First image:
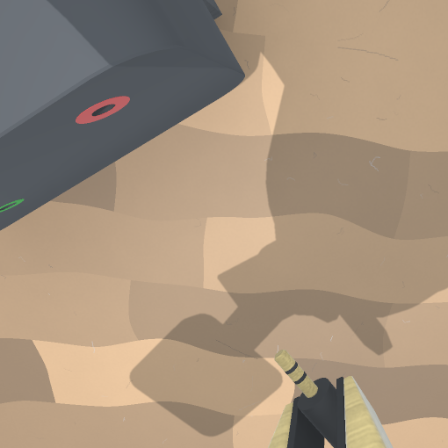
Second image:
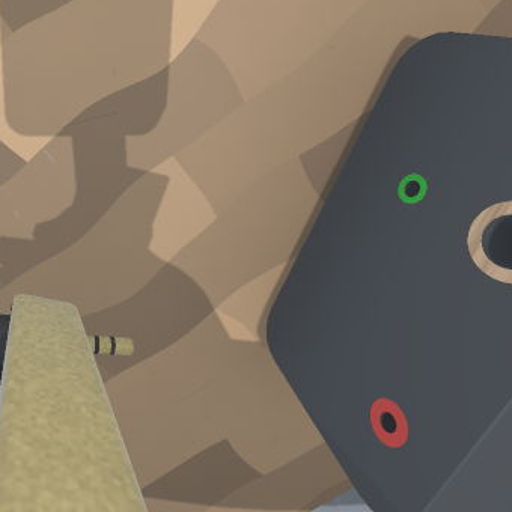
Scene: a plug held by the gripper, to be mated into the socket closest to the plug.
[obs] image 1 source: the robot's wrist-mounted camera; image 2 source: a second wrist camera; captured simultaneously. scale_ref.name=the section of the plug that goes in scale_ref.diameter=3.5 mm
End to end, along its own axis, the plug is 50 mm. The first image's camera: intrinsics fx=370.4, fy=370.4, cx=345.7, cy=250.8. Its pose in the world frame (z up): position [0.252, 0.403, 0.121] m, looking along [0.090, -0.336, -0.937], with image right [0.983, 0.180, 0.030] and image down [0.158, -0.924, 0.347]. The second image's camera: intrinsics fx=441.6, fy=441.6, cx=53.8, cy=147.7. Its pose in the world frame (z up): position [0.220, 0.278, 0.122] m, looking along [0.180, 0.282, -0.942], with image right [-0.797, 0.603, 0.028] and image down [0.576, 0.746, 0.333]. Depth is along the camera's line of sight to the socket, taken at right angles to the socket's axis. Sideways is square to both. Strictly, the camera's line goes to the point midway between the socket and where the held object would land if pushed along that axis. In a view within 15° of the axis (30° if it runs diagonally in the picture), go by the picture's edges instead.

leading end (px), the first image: [278, 353]
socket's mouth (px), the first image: [103, 109]
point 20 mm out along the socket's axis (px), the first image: [174, 209]
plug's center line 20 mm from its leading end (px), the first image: [327, 409]
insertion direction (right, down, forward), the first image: [-0.47, -0.82, -0.32]
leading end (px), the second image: [132, 346]
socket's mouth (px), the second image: [388, 422]
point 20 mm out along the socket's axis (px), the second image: [307, 407]
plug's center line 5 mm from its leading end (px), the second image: [109, 345]
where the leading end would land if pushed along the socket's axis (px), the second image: [376, 392]
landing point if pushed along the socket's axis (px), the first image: [109, 117]
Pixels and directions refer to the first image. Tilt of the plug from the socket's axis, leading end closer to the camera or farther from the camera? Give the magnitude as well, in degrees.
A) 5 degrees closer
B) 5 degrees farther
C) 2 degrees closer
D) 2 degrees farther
B
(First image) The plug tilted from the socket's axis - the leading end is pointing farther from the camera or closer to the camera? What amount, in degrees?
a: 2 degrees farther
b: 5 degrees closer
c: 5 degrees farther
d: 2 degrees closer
c
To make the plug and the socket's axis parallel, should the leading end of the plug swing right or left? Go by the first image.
right
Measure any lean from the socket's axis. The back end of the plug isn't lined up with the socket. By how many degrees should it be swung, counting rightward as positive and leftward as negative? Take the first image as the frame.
-5°
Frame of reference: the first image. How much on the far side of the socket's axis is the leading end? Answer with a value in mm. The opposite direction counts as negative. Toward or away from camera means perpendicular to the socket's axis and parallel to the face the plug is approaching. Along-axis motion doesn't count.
+6.0
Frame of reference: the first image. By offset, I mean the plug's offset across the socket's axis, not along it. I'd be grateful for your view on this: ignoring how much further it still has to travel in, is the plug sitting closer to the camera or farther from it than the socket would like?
farther
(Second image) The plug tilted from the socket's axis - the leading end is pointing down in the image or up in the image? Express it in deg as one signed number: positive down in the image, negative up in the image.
-7
